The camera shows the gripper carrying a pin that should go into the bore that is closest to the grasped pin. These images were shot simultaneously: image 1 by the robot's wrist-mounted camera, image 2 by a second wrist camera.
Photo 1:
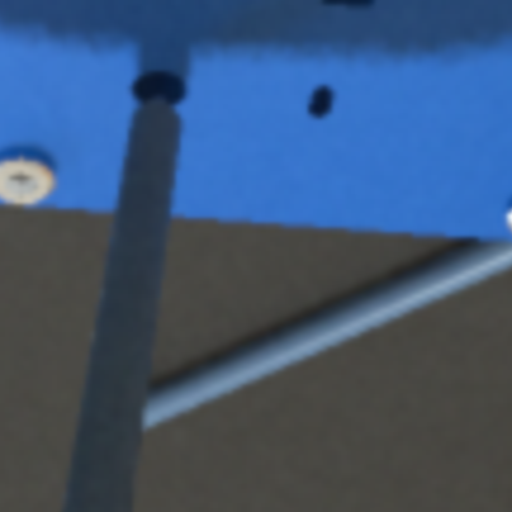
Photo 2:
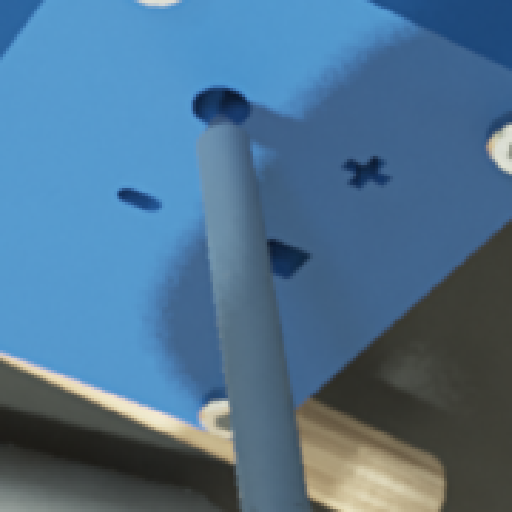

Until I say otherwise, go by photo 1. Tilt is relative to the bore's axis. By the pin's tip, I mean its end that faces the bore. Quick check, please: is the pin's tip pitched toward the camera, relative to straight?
No
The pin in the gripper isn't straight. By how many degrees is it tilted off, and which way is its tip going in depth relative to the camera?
9°, tip away from the camera
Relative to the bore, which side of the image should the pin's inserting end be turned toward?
Left
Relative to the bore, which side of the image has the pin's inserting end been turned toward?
Right
